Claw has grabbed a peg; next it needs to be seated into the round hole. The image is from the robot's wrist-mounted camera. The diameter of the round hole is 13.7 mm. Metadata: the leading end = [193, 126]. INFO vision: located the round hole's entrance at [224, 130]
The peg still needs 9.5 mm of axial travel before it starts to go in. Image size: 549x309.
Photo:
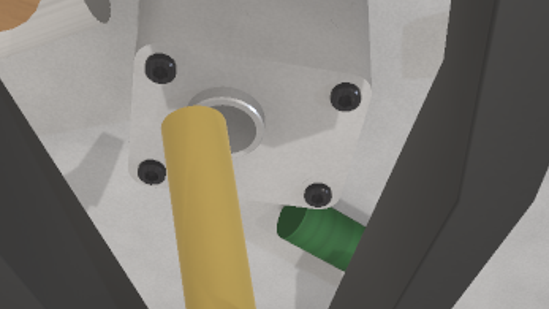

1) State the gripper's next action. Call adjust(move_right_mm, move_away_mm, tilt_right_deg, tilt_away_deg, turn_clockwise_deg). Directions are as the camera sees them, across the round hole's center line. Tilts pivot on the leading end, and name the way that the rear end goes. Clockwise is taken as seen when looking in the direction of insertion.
adjust(6.4, 8.9, -11, -10, 0)
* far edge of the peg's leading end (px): [191, 147]
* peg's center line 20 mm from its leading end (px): [206, 211]
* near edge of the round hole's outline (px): [226, 105]
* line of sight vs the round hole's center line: 43°
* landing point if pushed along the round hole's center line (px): [196, 94]
